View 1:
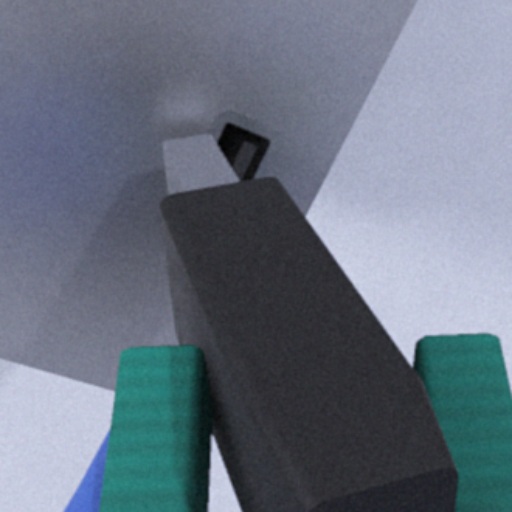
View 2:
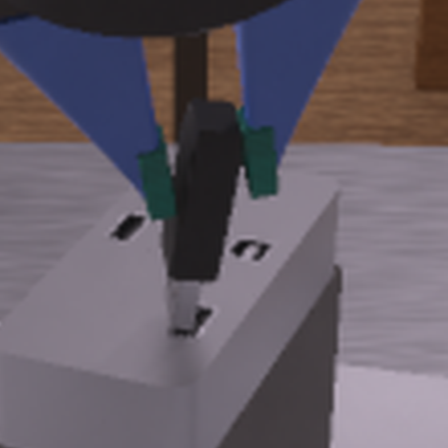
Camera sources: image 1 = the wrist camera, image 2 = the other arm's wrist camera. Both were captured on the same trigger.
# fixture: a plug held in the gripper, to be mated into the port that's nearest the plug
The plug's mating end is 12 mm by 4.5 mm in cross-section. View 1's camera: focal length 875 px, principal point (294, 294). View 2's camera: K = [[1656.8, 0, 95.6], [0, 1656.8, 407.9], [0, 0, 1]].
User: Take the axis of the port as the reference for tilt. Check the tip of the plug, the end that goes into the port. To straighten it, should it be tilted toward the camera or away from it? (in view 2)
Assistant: Toward the camera

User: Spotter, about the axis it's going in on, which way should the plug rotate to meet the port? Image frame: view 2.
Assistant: Clockwise

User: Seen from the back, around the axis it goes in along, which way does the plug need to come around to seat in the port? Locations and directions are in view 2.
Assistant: Clockwise

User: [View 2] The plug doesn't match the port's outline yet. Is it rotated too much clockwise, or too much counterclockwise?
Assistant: It's rotated too much counterclockwise.

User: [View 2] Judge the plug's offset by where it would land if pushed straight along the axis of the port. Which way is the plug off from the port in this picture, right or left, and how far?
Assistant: Left, 3.0 mm

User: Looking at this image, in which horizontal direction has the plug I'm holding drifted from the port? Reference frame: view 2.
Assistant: To the left.

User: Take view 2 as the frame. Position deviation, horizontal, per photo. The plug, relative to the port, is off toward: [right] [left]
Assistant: Left

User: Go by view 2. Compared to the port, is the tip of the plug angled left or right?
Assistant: Left.

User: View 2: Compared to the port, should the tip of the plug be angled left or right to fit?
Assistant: Right.

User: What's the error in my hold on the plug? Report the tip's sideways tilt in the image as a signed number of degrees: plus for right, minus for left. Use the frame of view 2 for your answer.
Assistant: -9°
